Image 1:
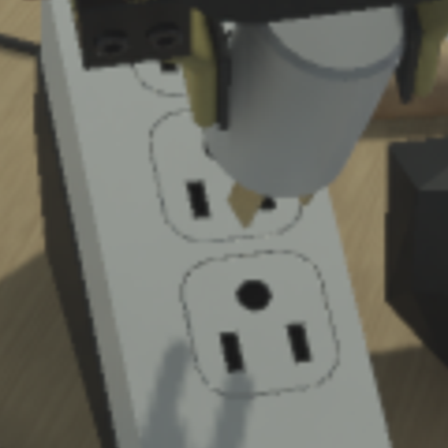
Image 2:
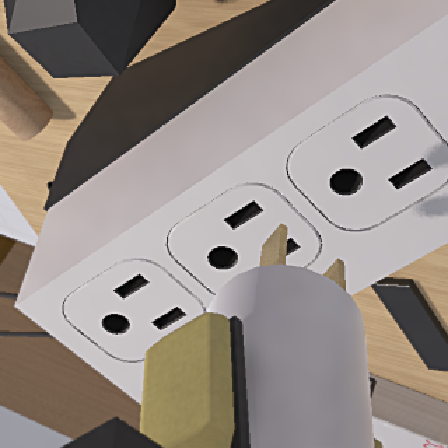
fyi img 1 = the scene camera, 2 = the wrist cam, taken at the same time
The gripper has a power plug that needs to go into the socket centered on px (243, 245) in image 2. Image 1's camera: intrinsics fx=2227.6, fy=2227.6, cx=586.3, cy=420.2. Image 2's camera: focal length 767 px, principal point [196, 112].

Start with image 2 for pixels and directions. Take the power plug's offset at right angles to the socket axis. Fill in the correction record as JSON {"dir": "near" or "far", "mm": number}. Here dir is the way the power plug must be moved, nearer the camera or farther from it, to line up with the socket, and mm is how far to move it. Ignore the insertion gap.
{"dir": "far", "mm": 8.2}

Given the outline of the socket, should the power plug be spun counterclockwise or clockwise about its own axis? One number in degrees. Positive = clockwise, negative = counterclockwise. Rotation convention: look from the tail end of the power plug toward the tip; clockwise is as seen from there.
18

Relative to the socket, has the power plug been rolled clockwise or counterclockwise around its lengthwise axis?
Counterclockwise

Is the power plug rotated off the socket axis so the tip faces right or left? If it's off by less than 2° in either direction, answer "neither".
Right

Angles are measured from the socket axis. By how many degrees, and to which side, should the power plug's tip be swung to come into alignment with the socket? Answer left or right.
5 degrees, left

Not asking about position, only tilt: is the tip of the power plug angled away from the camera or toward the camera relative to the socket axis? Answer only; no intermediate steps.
Away

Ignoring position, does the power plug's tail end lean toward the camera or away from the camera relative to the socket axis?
Toward

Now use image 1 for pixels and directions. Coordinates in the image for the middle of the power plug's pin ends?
[254, 180]

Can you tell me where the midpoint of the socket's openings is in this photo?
[225, 172]

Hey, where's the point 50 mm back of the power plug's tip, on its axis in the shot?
[323, 26]

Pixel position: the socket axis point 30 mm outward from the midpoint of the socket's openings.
[239, 90]

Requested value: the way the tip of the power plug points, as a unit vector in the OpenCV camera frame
[-0.35, 0.42, 0.84]

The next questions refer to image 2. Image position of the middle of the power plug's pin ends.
[287, 270]

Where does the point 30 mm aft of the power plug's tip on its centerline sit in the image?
[280, 387]

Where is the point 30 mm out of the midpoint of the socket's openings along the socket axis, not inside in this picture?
[244, 354]

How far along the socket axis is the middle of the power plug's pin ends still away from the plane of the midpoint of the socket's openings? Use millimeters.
17.2 mm

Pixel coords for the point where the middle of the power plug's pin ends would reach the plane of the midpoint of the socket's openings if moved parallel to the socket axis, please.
[283, 213]

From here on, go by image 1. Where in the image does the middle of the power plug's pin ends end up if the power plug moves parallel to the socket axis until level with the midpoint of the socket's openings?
[245, 225]
